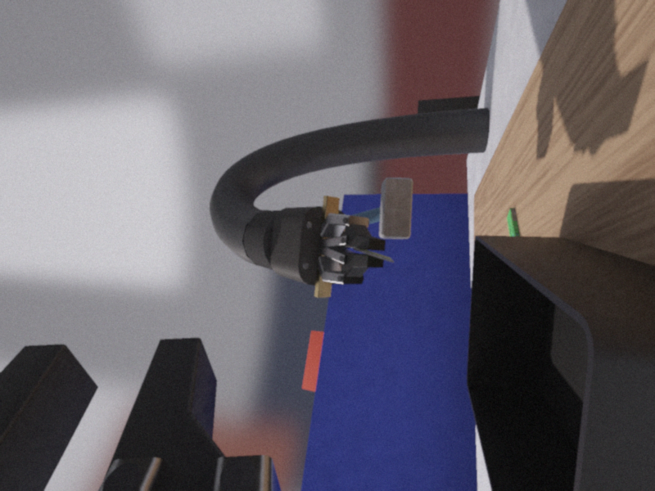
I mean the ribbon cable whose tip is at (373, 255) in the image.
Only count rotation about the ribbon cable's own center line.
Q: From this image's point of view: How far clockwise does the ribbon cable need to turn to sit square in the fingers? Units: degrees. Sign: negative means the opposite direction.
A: -13

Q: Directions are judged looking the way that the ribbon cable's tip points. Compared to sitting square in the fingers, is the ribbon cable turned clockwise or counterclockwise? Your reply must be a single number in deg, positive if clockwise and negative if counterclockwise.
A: -13
